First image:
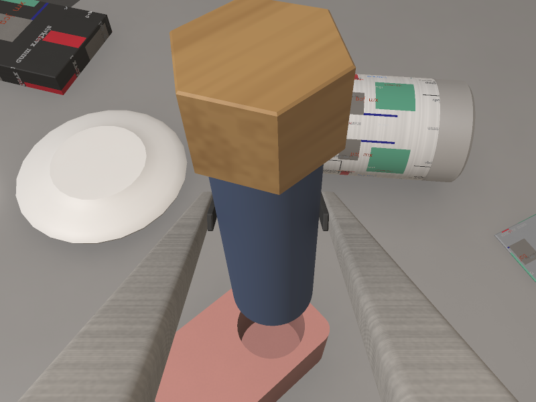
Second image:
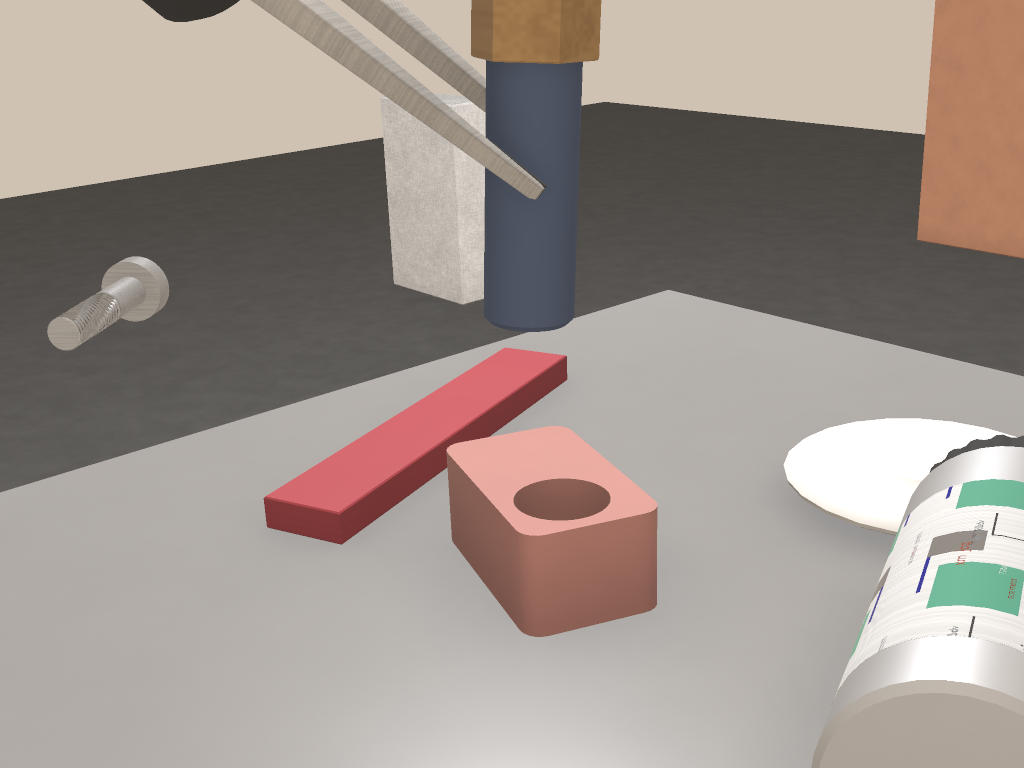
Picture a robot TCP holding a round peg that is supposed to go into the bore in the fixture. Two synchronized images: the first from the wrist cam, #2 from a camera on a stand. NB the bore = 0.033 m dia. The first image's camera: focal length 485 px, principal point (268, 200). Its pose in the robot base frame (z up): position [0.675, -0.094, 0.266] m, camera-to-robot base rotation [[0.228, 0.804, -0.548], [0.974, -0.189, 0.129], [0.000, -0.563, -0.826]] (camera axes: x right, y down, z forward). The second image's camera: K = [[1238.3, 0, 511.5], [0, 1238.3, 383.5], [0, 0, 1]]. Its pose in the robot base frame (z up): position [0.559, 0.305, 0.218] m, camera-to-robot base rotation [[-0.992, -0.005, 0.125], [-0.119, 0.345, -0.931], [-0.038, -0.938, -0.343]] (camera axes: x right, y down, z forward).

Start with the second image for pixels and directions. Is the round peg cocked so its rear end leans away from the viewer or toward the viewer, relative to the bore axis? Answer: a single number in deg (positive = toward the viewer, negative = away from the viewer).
-1.1
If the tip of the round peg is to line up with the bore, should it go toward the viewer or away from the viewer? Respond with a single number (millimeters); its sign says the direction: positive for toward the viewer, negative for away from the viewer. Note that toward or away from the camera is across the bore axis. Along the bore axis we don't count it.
+2.9
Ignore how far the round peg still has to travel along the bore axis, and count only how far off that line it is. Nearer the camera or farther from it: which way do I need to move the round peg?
Nearer the camera.
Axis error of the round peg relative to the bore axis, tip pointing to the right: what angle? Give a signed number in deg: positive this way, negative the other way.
-3.1
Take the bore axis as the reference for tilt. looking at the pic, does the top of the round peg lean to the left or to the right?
right
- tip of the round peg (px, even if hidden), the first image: (272, 290)
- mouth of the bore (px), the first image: (271, 324)
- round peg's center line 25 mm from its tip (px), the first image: (270, 255)
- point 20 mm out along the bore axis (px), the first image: (271, 309)
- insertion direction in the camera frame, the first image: [0.00, 0.56, 0.83]
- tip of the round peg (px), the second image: (528, 320)
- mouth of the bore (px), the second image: (561, 498)
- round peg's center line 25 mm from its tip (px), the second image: (530, 245)
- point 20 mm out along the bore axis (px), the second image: (560, 444)
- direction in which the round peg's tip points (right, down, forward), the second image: [-0.02, 0.94, 0.33]
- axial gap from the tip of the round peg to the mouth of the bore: 62.4 mm
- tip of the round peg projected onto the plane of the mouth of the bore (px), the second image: (534, 495)
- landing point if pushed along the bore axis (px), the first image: (271, 344)
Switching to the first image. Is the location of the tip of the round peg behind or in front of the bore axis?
in front
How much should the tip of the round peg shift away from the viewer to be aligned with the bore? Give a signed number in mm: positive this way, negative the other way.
+9.6
